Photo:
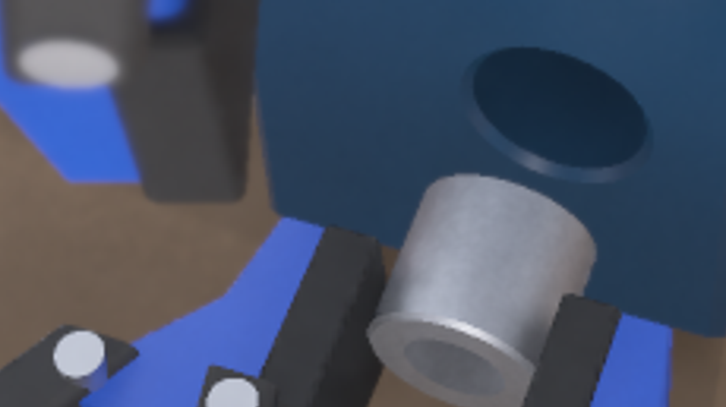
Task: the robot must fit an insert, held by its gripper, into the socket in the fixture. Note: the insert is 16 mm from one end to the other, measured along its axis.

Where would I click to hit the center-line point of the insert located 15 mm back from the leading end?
[457, 360]
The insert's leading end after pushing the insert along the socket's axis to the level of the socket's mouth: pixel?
[555, 116]
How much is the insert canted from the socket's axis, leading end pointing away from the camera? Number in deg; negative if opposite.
-5.5
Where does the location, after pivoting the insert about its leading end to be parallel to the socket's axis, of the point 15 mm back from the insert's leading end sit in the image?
[457, 352]
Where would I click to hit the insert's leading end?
[509, 227]
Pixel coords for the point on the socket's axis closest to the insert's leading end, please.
[509, 228]
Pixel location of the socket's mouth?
[555, 116]
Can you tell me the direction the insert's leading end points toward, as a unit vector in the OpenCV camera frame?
[0.33, -0.76, 0.56]
